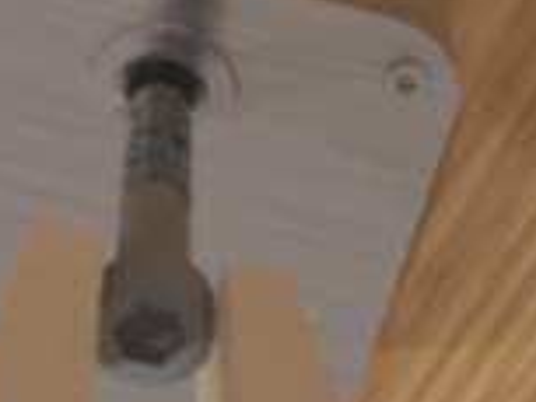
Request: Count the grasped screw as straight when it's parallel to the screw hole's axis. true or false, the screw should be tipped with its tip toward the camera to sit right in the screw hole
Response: true

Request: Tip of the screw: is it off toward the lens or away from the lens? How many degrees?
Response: Away from the lens, 7°

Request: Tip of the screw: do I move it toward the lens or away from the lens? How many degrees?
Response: Toward the lens, 7°

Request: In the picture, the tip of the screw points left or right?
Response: left
